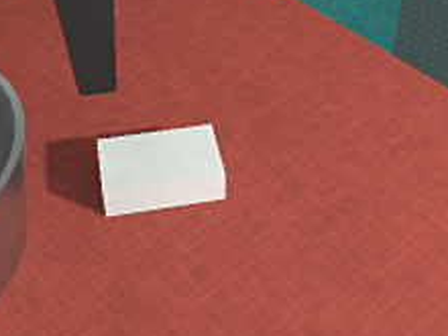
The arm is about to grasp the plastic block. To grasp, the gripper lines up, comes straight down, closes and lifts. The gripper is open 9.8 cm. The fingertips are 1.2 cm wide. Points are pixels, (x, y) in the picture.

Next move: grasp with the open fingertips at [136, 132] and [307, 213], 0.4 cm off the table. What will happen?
It slips out as the fingers close.
